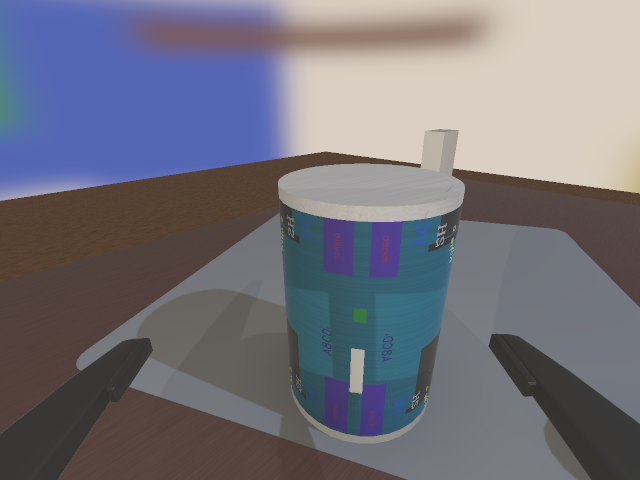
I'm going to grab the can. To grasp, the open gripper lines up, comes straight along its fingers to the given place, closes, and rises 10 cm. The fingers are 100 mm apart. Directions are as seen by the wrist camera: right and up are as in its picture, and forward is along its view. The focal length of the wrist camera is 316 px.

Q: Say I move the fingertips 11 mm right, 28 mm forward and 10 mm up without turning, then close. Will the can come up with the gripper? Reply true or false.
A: false

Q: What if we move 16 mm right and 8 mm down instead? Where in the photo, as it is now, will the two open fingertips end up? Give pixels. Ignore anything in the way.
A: (207, 369) and (544, 365)
